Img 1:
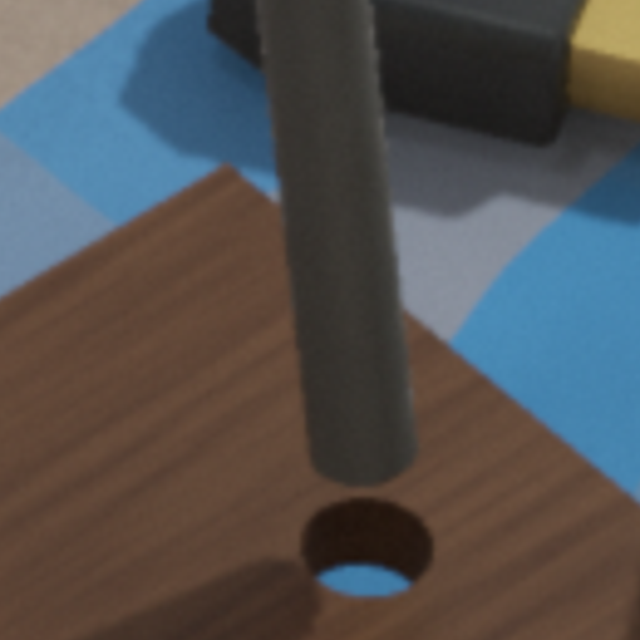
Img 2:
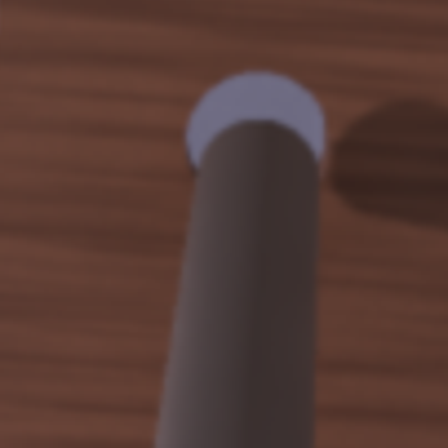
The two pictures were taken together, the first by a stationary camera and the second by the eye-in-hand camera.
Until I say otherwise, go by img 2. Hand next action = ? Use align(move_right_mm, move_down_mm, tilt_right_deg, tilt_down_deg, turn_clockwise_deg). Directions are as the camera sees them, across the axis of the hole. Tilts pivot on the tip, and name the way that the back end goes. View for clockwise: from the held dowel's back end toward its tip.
align(0.1, -0.8, 3, -15, 0)
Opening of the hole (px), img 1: [367, 546]
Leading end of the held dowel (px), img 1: [365, 464]
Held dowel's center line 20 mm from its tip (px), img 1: [336, 210]
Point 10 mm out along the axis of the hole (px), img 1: [375, 443]
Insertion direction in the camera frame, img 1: [-0.07, 0.69, 0.72]
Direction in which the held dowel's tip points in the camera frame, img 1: [0.08, 0.83, 0.55]
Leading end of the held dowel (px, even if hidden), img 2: [259, 171]
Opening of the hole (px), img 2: [258, 144]
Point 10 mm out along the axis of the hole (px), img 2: [261, 162]
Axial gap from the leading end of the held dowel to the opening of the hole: 7.3 mm
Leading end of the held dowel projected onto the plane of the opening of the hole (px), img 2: [256, 157]
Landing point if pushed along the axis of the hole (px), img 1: [359, 539]
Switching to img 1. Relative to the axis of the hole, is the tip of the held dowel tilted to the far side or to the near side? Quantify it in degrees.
12 degrees to the near side
